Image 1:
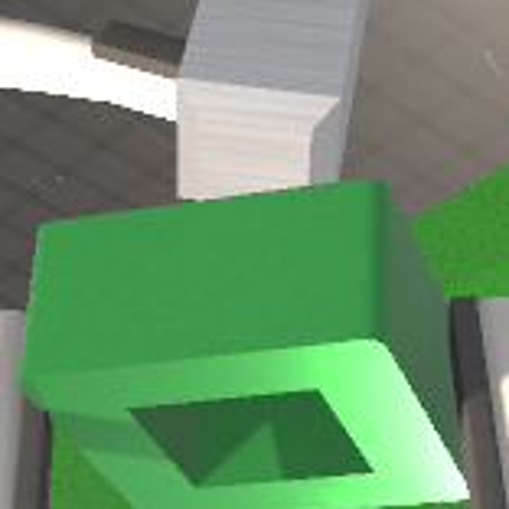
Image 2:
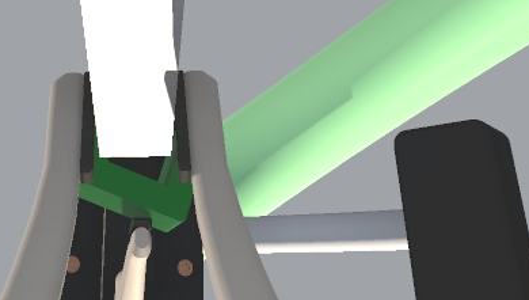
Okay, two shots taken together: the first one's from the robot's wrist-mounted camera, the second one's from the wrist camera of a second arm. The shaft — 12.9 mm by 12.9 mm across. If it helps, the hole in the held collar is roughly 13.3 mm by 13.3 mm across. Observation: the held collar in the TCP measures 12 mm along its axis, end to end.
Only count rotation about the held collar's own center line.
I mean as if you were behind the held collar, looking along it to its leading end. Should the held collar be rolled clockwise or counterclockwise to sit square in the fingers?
Clockwise
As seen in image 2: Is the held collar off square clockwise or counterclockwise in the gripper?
Clockwise
